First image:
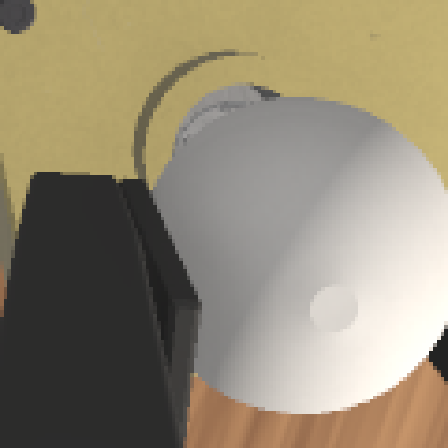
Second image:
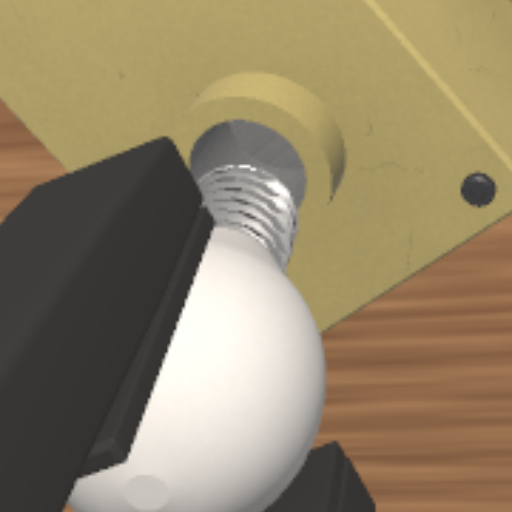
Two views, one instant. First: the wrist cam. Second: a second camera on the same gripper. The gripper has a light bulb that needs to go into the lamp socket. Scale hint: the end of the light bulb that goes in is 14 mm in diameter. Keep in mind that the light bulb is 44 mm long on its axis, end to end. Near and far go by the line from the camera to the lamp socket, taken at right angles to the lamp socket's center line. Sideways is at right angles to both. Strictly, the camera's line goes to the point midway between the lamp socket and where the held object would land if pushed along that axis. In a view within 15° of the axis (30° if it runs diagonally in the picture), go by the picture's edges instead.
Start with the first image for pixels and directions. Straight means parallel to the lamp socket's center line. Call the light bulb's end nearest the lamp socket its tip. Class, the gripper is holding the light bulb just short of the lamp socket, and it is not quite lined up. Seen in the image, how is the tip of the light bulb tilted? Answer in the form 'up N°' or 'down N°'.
up 9°
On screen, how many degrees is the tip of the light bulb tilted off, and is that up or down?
9°, up
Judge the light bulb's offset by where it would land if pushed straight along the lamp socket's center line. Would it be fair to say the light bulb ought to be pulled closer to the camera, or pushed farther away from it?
pushed
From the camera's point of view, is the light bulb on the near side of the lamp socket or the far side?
The near side.
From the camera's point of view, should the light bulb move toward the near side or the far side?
Toward the far side.
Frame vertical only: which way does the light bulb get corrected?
Toward the top
